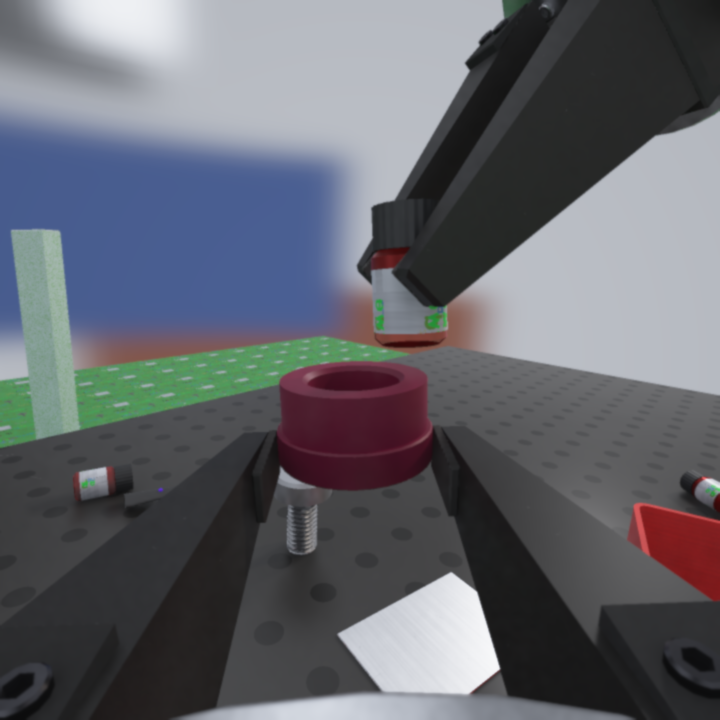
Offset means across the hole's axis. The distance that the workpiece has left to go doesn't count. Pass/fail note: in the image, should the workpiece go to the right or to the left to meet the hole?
To the left
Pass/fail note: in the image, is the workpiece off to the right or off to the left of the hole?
Off to the right
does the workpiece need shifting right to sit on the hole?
no
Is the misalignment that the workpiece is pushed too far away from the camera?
Yes
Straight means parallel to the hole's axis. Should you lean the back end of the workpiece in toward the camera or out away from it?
toward
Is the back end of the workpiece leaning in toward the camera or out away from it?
away
